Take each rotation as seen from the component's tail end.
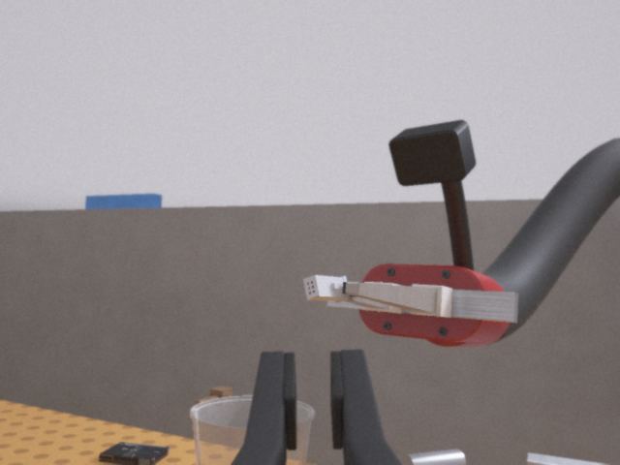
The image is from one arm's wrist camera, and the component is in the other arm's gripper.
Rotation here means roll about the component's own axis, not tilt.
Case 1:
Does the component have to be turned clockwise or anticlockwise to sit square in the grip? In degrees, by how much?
18° anticlockwise
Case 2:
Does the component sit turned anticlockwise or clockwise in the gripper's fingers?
Clockwise
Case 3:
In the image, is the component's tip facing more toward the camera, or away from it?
Toward
